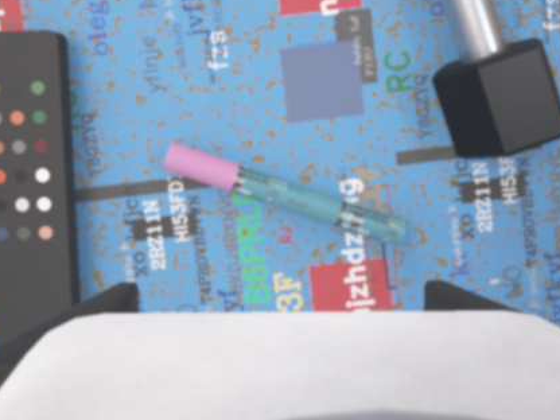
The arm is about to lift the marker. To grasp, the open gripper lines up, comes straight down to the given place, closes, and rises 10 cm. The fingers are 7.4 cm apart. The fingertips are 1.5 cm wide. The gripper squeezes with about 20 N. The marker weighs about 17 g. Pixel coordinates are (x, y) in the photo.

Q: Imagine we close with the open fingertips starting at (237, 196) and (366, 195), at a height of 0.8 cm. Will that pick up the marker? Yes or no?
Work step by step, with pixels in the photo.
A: Way in: a finger hits the marker at (235, 186).
Answer: No
